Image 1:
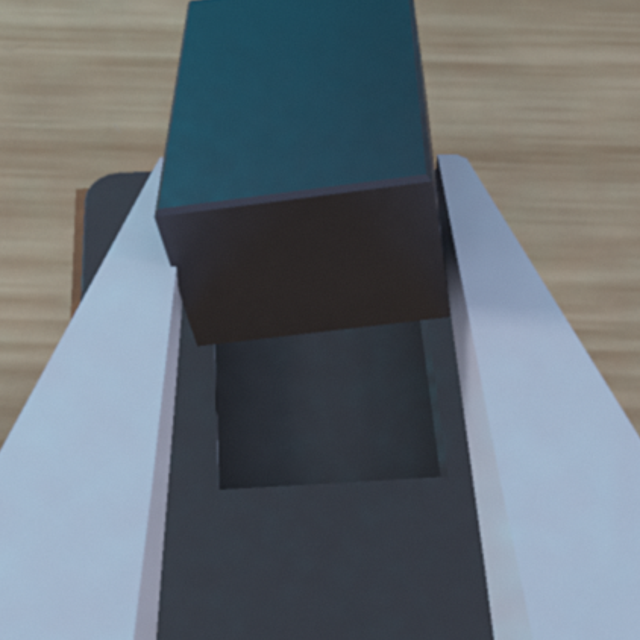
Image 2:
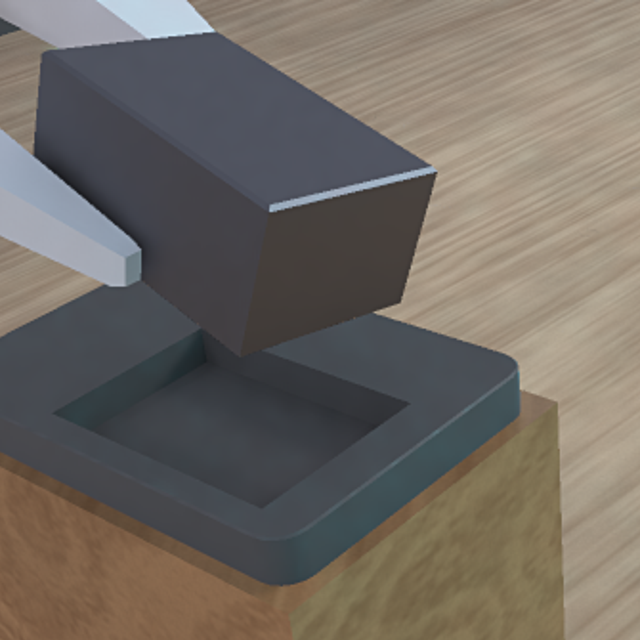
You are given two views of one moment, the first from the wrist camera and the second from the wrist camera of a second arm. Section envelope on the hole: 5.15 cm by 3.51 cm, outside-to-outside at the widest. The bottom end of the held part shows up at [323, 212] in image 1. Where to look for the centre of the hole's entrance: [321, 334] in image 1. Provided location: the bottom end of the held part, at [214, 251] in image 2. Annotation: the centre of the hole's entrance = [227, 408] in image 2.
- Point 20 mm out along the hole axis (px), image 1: [325, 270]
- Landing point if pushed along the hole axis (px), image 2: [244, 413]
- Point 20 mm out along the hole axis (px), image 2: [207, 302]
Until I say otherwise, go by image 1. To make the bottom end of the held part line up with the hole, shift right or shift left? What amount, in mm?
Right, 0.7 mm
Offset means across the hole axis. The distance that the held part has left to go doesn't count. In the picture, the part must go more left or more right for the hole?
More right
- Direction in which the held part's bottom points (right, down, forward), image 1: [0.16, 0.74, 0.66]
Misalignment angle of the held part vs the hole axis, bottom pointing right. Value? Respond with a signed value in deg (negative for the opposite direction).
12
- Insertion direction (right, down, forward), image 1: [-0.03, 0.54, 0.84]
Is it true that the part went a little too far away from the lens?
Yes
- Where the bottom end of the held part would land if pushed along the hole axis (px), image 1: [318, 314]
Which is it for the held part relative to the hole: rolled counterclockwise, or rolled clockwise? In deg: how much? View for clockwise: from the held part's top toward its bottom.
Clockwise, 3°
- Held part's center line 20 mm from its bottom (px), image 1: [299, 99]
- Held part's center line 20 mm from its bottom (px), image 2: [236, 131]
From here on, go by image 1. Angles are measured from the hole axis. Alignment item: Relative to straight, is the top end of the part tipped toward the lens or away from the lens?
The top end is tipped 15° away from the lens.
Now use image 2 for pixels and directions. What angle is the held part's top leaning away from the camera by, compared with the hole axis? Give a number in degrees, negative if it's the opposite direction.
-7
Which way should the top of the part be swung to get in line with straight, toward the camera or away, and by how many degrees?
Away from the camera, 7°
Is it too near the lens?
Yes
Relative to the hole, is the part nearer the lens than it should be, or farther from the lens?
Nearer
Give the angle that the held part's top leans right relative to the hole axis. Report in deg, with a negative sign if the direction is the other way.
18
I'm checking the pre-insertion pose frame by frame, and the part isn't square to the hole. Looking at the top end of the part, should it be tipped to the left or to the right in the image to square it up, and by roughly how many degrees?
To the left, about 18°
